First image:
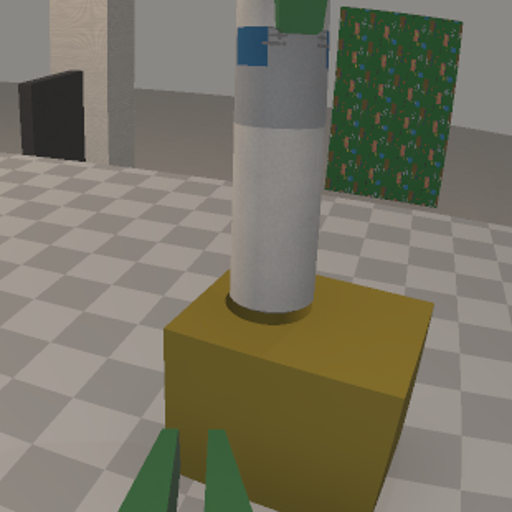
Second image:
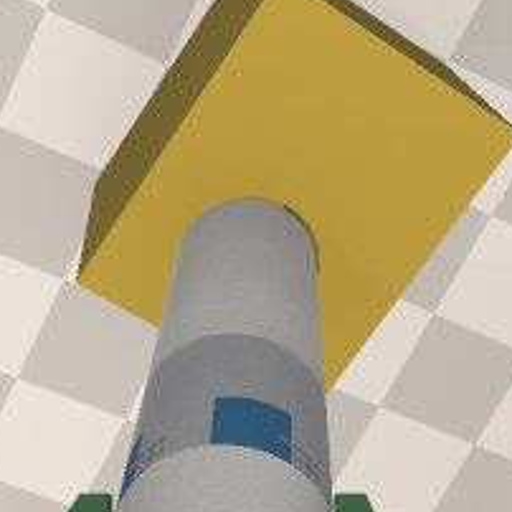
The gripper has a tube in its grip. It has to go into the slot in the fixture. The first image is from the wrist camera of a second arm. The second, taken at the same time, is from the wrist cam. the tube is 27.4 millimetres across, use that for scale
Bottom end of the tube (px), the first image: (271, 297)
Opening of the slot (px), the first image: (268, 302)
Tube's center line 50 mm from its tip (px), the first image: (278, 143)
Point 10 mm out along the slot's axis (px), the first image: (271, 274)
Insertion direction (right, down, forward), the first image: [-0.04, 0.90, 0.43]
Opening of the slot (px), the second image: (249, 263)
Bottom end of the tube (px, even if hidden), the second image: (246, 261)
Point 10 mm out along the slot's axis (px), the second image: (252, 284)
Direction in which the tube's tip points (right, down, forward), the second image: [0.00, -0.33, 0.95]
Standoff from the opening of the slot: 1.4 mm
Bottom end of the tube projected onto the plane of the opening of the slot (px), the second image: (246, 259)
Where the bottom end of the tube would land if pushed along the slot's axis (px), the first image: (271, 300)
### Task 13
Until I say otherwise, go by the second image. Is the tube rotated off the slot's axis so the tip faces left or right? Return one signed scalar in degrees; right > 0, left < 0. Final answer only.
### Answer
6
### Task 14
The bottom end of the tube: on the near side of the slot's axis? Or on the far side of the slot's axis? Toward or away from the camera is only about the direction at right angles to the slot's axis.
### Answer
Near side
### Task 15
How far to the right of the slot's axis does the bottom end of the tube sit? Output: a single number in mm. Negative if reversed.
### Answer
-0.5
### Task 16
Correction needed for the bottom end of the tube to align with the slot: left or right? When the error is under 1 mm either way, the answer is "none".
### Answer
none
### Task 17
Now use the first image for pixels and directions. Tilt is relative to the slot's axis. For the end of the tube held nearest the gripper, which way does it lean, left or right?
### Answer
left
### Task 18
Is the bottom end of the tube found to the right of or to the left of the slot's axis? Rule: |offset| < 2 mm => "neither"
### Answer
neither
